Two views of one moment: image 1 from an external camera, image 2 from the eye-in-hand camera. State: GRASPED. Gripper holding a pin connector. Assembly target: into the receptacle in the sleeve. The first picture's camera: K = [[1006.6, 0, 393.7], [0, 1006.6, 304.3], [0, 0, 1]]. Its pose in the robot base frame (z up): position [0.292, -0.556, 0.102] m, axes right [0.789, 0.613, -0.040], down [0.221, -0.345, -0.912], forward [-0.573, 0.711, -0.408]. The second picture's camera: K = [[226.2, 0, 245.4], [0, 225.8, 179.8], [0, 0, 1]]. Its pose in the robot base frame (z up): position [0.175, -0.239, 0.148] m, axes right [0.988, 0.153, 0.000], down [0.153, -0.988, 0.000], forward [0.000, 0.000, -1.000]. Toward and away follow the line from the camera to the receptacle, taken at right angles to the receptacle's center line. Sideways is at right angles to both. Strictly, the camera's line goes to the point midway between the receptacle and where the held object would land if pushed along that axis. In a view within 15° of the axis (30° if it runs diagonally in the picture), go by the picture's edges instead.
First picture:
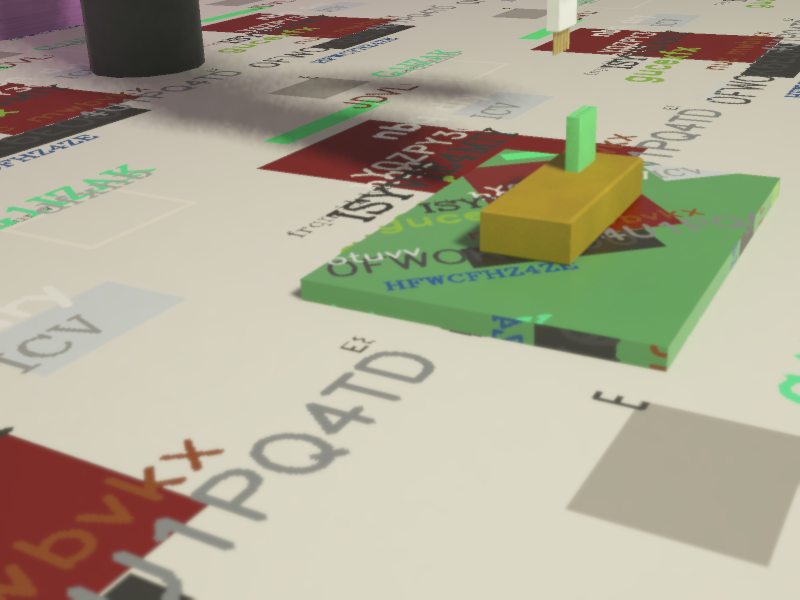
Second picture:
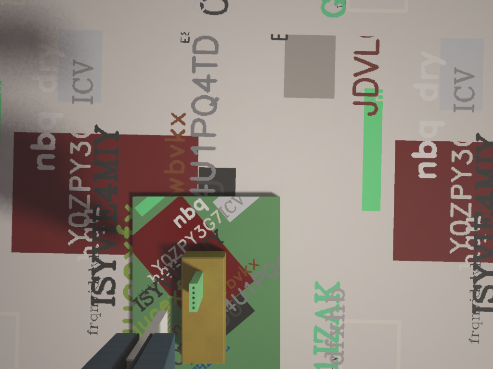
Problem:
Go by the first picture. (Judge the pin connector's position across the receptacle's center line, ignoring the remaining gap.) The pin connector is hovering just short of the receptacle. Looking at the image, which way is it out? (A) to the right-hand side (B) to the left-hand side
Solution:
B
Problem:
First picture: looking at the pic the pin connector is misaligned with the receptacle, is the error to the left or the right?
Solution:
to the left
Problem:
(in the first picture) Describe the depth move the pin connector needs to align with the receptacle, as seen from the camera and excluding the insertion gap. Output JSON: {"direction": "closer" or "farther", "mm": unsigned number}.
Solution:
{"direction": "closer", "mm": 2.3}
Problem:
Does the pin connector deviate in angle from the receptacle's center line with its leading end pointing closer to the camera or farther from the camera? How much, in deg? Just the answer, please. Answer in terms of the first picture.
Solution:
0 deg
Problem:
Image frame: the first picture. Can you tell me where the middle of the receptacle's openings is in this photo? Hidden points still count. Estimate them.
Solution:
[582, 111]
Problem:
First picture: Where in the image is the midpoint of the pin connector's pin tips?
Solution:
[560, 51]
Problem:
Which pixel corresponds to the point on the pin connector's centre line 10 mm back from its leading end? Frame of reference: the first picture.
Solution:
[561, 15]
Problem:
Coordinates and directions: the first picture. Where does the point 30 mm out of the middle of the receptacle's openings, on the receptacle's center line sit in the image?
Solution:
[586, 1]
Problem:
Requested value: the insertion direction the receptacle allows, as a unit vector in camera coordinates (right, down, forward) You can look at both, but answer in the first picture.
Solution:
[0.04, 0.91, 0.41]
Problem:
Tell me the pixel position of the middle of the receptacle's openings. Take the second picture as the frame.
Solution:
[193, 297]
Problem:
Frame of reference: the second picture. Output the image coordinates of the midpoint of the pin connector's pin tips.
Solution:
[168, 317]
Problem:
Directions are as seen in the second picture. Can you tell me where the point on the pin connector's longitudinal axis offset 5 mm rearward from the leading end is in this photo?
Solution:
[164, 324]
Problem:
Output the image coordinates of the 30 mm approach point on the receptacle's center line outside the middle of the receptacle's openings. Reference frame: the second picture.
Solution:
[174, 339]
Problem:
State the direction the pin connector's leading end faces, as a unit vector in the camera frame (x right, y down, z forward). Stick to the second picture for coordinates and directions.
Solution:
[0.00, 0.00, 1.00]
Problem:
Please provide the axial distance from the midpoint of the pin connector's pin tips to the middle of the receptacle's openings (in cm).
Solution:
1.63
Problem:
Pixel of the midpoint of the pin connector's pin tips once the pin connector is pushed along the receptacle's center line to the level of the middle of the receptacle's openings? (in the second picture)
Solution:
[179, 297]
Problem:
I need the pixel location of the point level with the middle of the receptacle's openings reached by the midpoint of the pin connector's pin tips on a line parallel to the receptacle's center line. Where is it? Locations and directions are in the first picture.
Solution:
[559, 109]
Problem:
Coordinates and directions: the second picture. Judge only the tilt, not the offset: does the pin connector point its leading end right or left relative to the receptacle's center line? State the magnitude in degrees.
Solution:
0 deg
